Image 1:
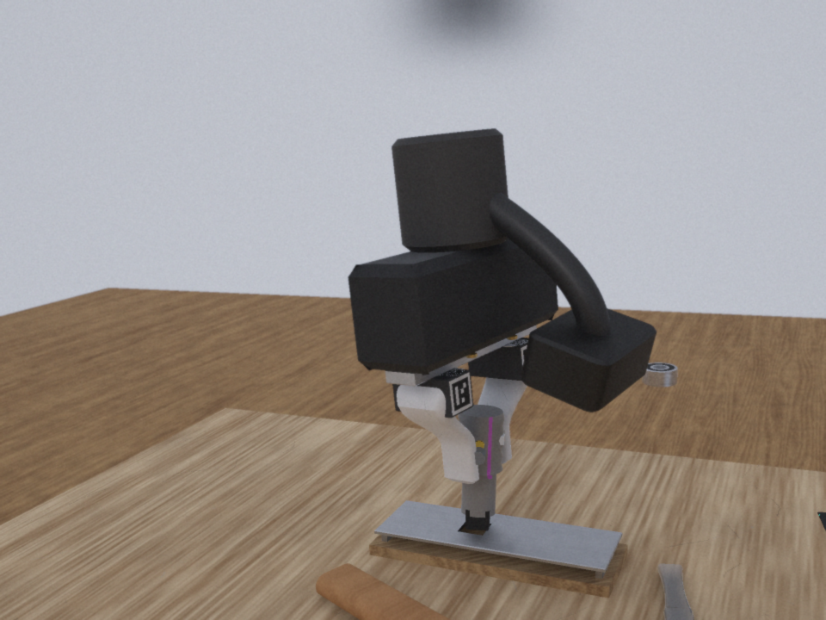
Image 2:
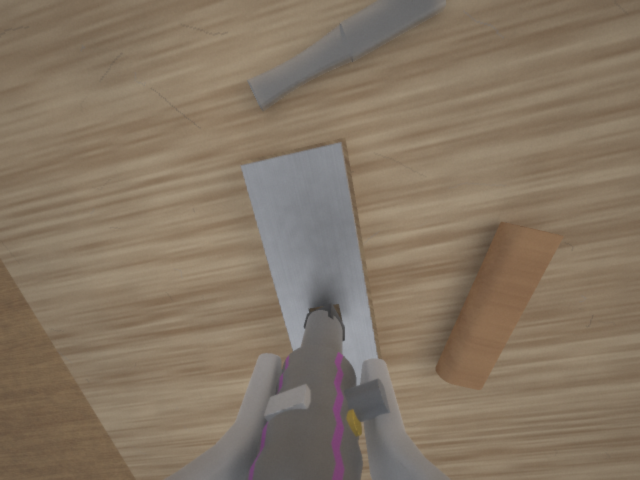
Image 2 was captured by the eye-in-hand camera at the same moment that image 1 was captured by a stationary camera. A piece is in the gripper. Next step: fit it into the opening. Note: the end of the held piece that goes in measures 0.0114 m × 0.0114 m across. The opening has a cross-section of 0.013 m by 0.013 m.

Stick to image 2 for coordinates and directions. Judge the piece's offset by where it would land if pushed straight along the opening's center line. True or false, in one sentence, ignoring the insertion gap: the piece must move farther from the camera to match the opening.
True, it must move farther from the camera.
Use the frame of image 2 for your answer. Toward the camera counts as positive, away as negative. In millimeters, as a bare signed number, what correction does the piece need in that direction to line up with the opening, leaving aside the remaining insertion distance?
-2
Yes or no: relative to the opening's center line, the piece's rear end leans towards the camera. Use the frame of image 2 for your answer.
yes
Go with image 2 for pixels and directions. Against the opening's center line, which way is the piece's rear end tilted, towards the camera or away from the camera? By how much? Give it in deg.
2.4° towards
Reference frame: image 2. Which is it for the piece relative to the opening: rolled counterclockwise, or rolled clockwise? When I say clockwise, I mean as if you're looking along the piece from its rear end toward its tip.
counterclockwise
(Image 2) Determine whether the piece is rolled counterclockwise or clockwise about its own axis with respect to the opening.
counterclockwise
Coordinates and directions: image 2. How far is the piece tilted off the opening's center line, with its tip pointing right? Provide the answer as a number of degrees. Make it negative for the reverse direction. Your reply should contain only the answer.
2.8
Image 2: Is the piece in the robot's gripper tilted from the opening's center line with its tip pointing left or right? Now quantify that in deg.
2.8° right
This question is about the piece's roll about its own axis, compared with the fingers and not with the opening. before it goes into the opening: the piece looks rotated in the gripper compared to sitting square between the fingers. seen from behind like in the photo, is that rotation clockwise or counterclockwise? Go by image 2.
counterclockwise
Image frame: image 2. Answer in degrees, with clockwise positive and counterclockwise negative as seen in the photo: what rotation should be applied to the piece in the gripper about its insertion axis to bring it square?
+29.9°
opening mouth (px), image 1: (474, 527)
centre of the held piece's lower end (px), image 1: (477, 525)
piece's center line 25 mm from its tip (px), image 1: (479, 476)
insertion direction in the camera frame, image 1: [0.05, 0.98, 0.21]
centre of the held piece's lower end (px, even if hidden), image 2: (326, 318)
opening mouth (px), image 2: (326, 319)
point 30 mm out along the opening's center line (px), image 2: (324, 383)
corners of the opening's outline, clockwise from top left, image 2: (308, 308), (338, 303), (344, 330), (314, 334)
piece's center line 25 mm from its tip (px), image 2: (320, 365)
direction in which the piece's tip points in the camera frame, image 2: [0.10, -0.22, 0.97]
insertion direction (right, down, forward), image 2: [0.05, -0.26, 0.96]
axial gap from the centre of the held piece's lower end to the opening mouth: 1 mm
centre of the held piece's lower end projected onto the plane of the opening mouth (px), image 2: (326, 316)
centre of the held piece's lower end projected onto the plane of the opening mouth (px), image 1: (477, 528)
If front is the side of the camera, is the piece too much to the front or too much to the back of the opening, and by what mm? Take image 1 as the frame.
Too much to the front, 1 mm.
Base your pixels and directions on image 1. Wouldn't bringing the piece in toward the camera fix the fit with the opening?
No
